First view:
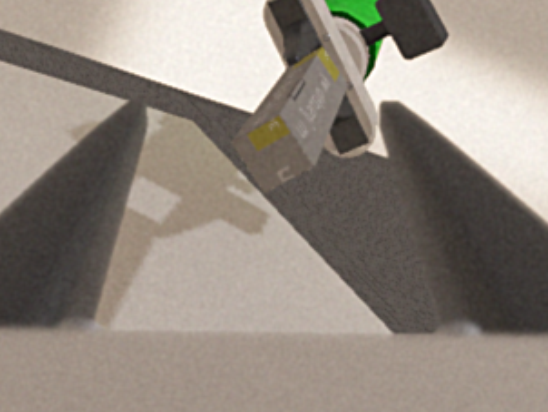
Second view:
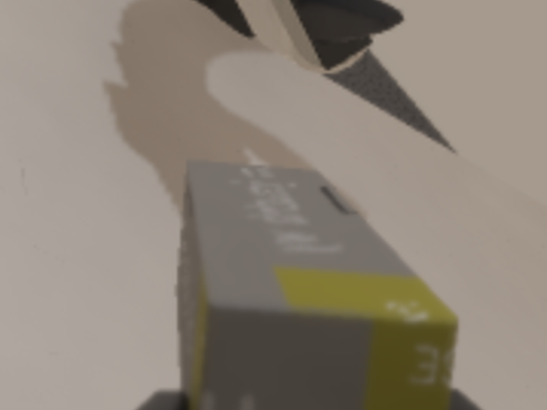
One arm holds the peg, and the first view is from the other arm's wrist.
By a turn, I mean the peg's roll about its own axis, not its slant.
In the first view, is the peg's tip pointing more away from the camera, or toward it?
Toward
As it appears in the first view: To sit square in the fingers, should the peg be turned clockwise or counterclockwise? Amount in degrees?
7 degrees clockwise
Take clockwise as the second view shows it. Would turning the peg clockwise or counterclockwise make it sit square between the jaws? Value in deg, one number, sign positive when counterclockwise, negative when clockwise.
7
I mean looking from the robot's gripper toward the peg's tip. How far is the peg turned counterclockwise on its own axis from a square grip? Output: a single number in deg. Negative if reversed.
-7
